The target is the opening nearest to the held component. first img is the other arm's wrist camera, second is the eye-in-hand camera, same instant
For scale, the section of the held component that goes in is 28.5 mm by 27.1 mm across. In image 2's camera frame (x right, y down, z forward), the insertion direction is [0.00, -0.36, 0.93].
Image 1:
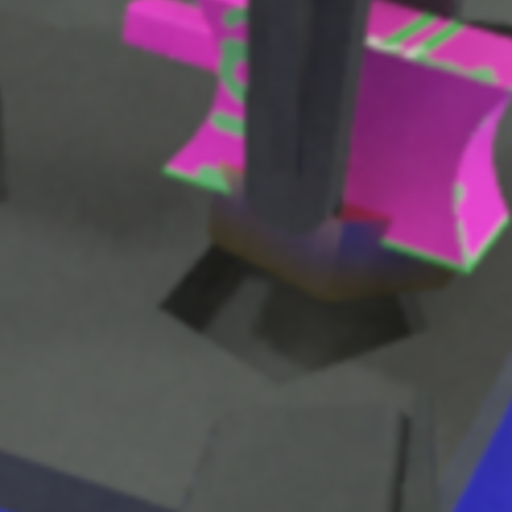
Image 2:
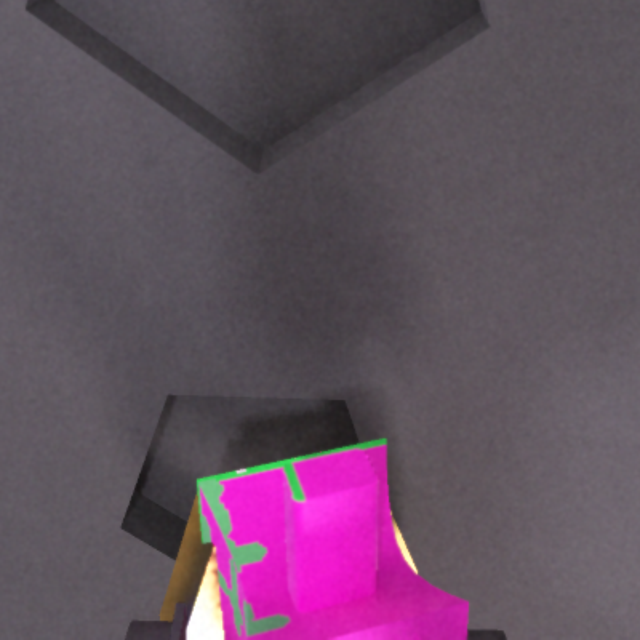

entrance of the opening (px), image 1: (299, 290)
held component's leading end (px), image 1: (330, 250)
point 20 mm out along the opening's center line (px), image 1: (298, 149)
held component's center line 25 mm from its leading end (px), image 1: (373, 46)
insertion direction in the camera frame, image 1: [-0.07, 0.75, 0.66]
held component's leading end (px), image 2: (282, 542)
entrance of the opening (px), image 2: (256, 496)
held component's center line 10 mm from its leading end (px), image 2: (306, 614)
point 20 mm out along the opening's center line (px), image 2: (238, 636)
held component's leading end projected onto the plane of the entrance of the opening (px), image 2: (285, 514)
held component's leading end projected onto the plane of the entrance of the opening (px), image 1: (330, 279)

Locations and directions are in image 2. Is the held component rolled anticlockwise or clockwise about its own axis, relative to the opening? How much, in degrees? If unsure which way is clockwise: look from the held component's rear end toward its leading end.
anticlockwise, 3 degrees

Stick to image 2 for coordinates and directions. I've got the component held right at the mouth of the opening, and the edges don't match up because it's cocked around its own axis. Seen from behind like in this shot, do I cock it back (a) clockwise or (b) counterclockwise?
a

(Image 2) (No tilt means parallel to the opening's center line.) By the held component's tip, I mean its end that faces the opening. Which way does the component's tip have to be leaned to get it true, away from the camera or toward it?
Away

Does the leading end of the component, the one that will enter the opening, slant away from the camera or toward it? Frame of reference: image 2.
toward

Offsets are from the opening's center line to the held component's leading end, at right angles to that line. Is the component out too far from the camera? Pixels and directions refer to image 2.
Yes

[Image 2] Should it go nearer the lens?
Yes

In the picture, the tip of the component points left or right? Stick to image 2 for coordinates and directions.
left
